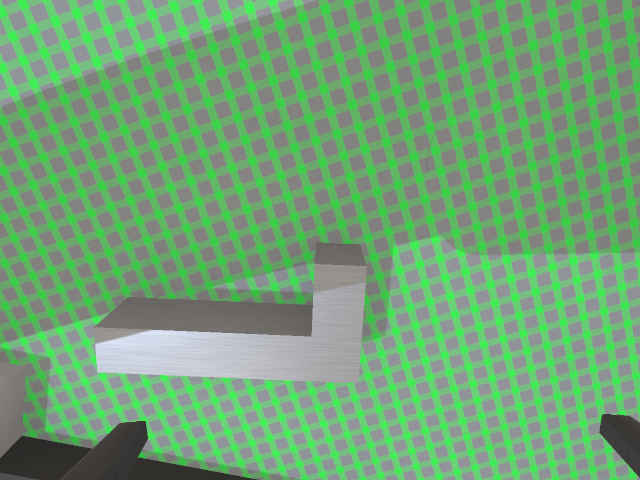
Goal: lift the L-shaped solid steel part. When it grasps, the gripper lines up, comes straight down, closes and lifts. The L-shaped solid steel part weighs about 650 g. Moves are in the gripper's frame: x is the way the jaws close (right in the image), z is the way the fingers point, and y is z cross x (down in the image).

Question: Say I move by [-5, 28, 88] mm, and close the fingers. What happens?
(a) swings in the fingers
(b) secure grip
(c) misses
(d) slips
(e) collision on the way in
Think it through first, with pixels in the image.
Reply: Open fingertips: [219, 353] and [460, 349]
Their height above the table: 13 mm
Way in: a finger hits the L-shaped solid steel part at [204, 376].
Answer: e
